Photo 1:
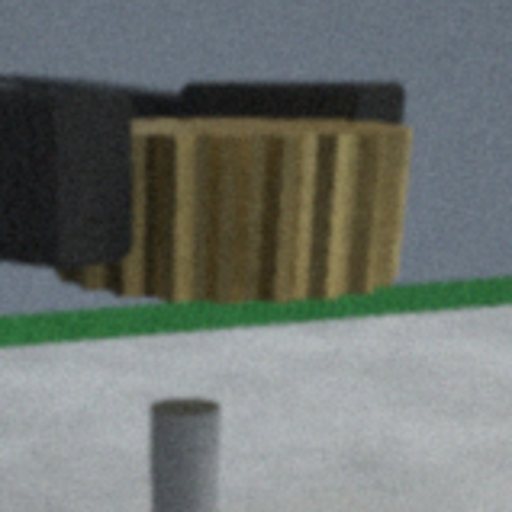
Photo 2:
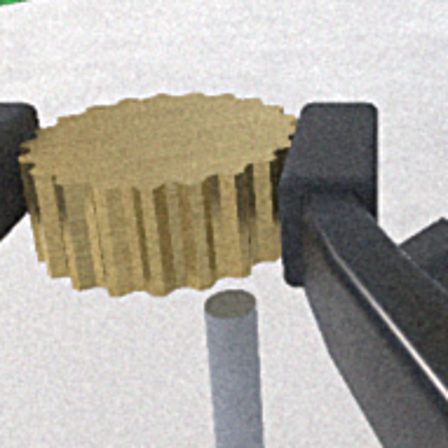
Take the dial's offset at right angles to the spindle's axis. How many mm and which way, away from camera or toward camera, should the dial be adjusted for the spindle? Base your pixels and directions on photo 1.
5.1 mm toward the camera.
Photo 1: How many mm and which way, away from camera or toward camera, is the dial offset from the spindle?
5.1 mm away from the camera.
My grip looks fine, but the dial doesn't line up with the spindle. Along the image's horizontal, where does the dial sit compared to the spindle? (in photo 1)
To the right of it.
